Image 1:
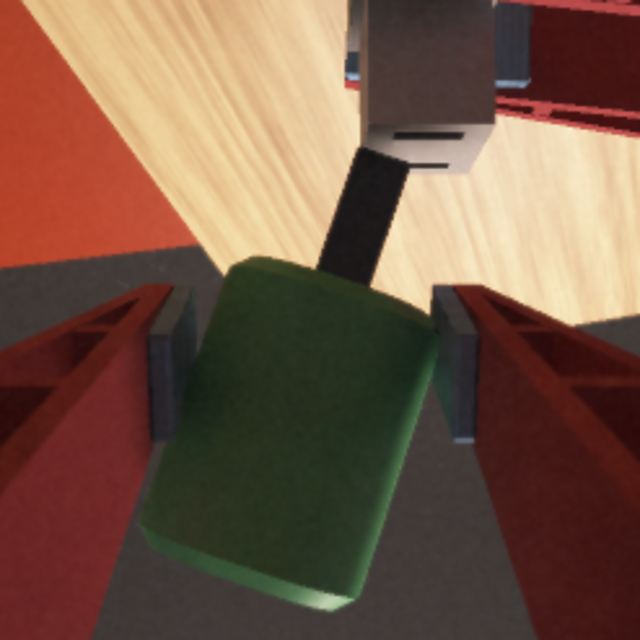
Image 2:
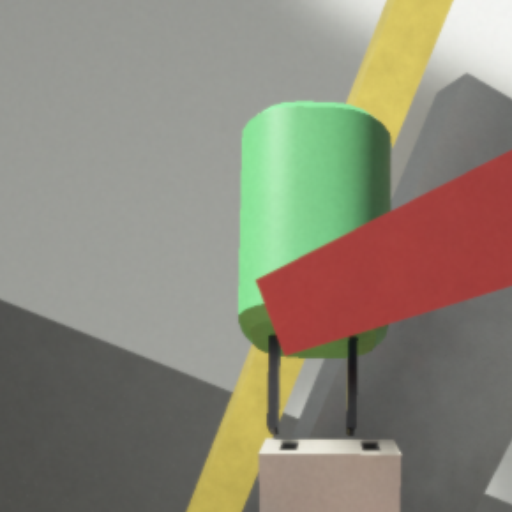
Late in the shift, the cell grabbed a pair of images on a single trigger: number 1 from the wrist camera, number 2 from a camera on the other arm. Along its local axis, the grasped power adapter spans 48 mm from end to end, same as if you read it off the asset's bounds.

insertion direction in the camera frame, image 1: [0.00, -0.99, 0.12]
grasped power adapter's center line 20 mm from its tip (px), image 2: [314, 311]
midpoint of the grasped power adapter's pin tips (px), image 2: [312, 432]
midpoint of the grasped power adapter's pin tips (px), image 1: [381, 170]
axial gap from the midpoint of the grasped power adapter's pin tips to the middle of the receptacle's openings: 1 mm
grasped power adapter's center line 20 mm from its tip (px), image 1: [325, 332]
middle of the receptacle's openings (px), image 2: [329, 446]
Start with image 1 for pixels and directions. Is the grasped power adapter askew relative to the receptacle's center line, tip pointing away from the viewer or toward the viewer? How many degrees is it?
away, 3°
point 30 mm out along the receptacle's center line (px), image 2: [330, 241]
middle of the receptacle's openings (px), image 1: [422, 151]
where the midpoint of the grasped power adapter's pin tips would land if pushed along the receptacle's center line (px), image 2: [312, 441]
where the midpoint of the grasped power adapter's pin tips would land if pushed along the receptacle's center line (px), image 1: [380, 158]
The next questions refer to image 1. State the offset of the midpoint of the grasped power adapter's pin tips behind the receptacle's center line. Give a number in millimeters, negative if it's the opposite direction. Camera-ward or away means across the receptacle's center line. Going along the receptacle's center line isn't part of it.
3
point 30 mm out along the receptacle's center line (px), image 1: [425, 416]
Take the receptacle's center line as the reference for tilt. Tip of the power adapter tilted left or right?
Right
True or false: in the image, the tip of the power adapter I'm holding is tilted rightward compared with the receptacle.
True
